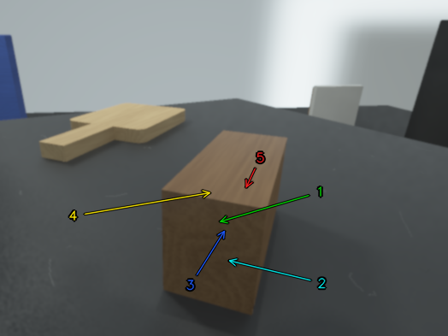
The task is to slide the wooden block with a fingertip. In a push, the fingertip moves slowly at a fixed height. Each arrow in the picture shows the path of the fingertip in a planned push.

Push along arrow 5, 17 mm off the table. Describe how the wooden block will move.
It slides along with almost no turn.
